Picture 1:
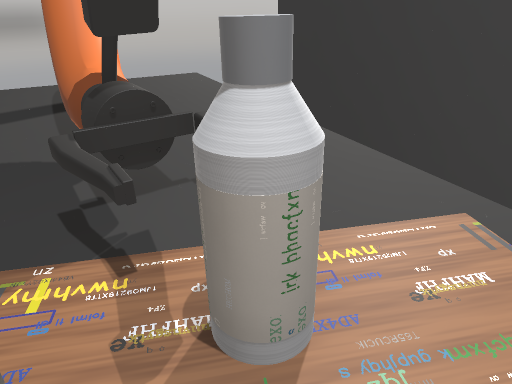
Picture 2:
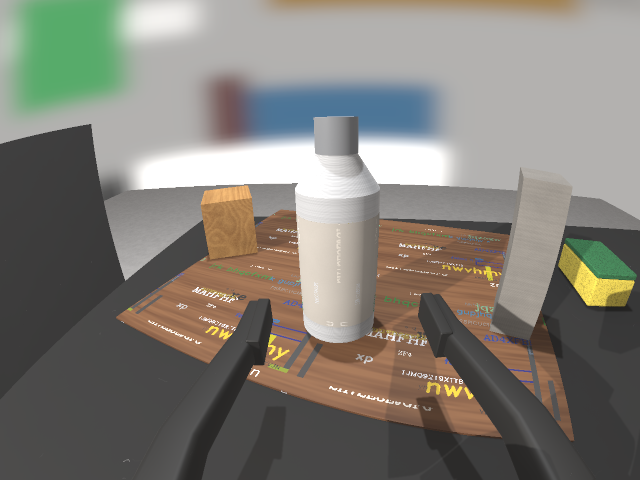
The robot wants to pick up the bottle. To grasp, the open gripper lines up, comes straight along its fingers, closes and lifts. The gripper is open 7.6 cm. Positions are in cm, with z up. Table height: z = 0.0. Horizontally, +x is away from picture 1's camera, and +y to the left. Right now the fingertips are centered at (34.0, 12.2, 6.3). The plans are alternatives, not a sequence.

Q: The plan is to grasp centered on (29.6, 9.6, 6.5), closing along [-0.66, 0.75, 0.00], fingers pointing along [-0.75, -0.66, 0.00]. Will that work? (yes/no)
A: no

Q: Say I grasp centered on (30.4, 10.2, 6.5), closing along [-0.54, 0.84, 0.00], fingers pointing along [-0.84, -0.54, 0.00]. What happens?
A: The fingers miss it, and close on air.

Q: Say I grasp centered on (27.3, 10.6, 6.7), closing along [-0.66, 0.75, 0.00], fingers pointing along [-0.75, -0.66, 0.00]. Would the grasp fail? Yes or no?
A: Yes
